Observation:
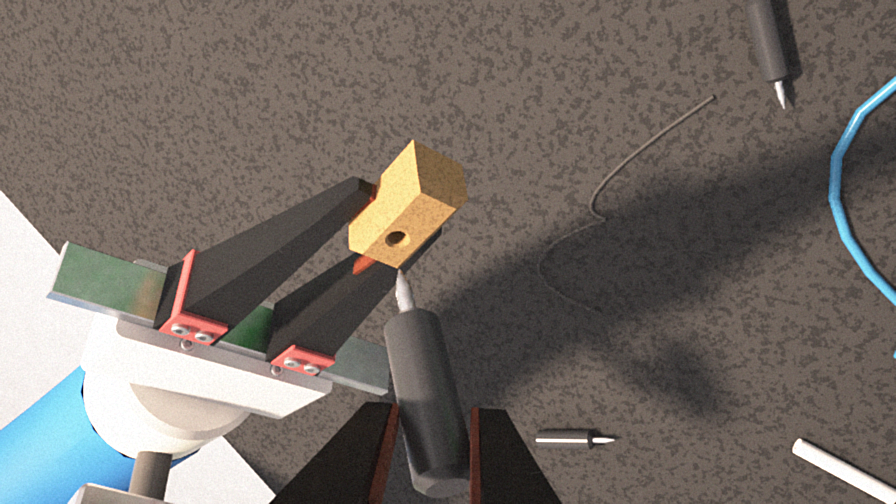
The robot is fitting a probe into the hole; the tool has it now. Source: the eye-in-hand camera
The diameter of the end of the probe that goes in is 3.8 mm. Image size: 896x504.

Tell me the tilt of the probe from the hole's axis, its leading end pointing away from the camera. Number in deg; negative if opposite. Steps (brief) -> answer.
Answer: Leading end at [399, 270]
50 mm back along its center line: [444, 473]
If it were straight, that would be at [417, 473]
The difference has a component of 4.4 px farther from the camera
At about 2.33 px/mm, that's 4.4 / 2.33 = 1.9 mm
Its tail end leans asin(1.9 / 50) = 2° that way, so its leading end points closer to the camera
=> -2

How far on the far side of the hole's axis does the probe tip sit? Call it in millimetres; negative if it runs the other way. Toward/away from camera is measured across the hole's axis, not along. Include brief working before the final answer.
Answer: Leading end at [399, 270], hole at [397, 239]
Gap along the axis ≈ 20.4 mm
Pushed straight in, it lands at [394, 207]
Its miss has a component of 32.1 px closer to the camera
Scale that way ≈ 2.72 px/mm
Offset = 32.1 / 2.72 = 11.8 mm
=> -11.8
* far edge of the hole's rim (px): [398, 246]
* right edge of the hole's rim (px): [407, 238]
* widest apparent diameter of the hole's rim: 19 px
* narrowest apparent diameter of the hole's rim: 13 px
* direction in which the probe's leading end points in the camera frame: [-0.21, -0.76, 0.62]
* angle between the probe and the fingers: 41°
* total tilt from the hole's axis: 6°
